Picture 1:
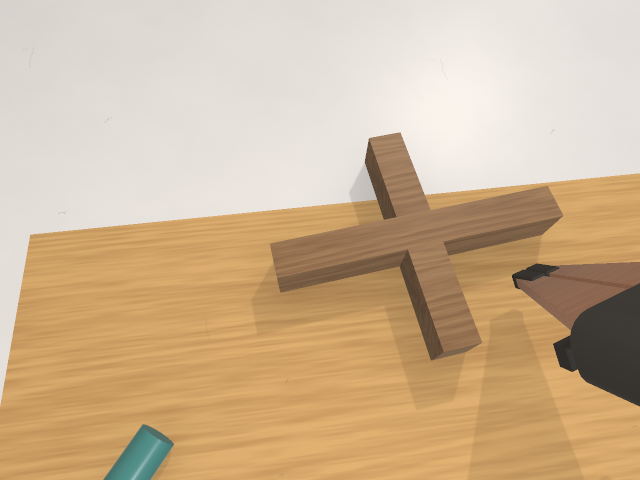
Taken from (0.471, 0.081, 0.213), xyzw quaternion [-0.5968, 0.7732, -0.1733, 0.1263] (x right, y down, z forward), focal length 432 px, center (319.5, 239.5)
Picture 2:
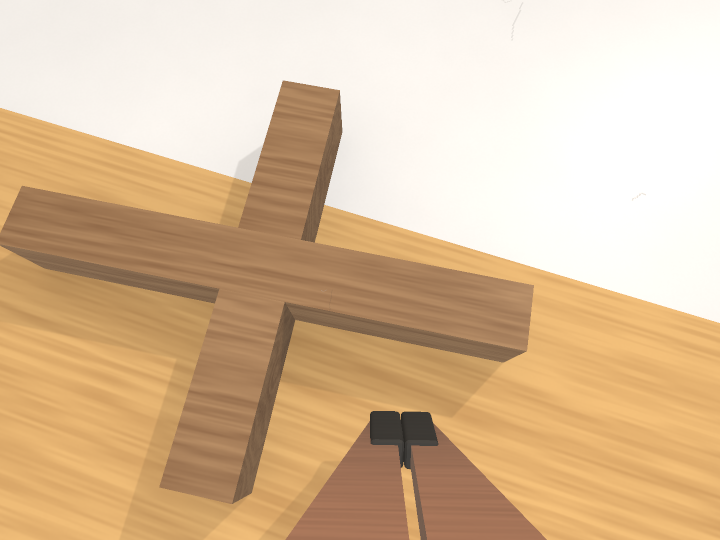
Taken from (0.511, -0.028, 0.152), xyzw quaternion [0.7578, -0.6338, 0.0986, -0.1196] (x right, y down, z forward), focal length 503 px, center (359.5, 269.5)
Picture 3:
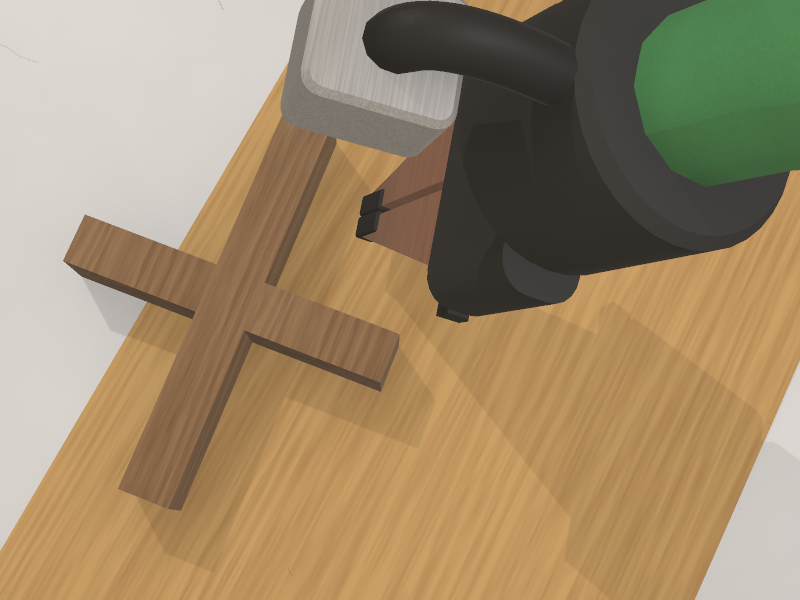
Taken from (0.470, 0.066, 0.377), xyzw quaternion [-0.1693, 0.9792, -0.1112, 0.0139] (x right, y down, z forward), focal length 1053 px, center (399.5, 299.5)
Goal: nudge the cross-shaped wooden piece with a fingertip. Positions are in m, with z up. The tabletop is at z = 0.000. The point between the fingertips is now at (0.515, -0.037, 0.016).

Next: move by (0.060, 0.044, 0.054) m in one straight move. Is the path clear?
Yes.

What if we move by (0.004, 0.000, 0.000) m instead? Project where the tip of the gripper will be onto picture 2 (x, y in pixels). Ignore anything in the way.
(402, 406)

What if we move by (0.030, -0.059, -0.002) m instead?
(628, 350)
